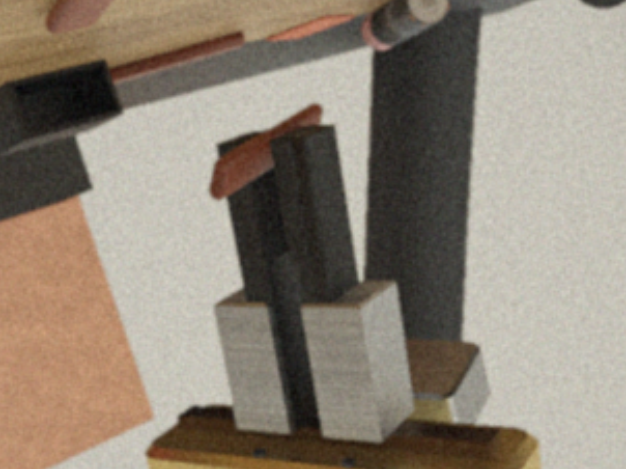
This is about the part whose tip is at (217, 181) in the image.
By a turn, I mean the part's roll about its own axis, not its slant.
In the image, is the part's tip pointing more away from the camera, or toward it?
Toward
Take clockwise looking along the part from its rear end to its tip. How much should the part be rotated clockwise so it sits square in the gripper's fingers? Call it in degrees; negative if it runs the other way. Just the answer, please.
29
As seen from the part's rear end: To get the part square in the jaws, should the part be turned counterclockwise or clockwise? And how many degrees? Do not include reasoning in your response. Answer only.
Clockwise, 29°
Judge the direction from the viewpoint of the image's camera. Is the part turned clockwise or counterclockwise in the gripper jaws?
Clockwise
